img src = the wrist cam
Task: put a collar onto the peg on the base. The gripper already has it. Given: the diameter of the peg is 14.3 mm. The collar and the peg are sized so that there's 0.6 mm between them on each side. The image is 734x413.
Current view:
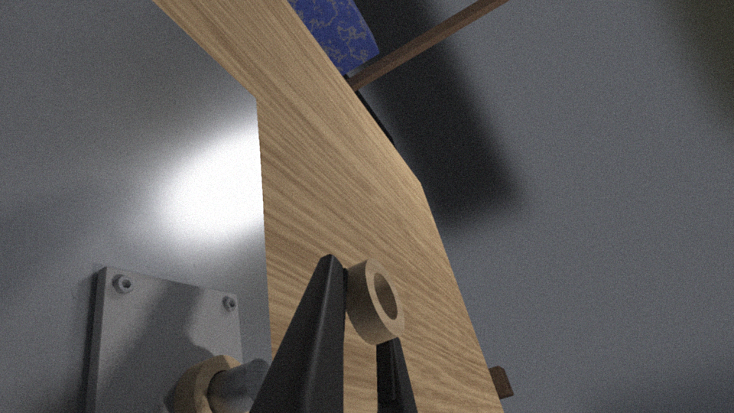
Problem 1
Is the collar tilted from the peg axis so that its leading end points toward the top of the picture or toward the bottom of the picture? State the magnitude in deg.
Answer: 0 degrees

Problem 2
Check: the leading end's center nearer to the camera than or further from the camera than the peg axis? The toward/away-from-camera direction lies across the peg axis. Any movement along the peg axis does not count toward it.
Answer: Further
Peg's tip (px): (261, 381)
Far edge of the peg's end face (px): (274, 375)
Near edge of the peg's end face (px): (246, 388)
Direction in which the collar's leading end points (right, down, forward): [-0.86, 0.42, 0.28]
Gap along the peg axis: 37.1 mm
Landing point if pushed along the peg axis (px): (270, 342)
